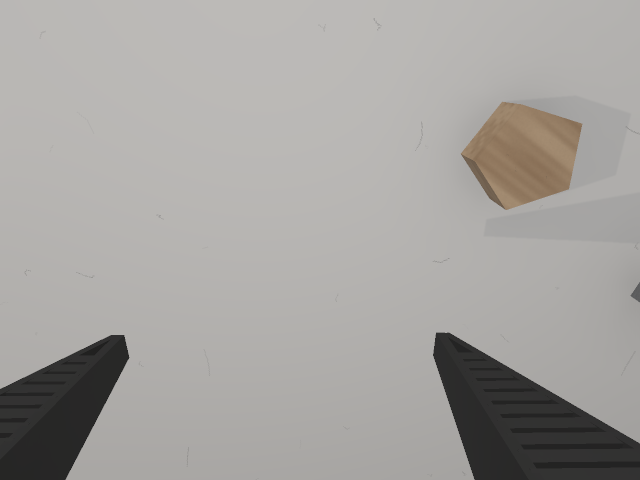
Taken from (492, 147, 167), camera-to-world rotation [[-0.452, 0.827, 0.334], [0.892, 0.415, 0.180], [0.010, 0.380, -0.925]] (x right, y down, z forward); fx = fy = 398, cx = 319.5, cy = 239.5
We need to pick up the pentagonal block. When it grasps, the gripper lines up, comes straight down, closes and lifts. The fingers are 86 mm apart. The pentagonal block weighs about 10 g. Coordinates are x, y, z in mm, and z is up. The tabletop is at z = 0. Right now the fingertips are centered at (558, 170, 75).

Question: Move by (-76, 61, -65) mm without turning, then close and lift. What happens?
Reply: It's held firmly, and lifts cleanly.

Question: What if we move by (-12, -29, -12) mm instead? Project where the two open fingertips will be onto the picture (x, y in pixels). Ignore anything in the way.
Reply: (57, 251) and (359, 250)

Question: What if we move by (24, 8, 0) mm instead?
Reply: (128, 414) and (411, 412)
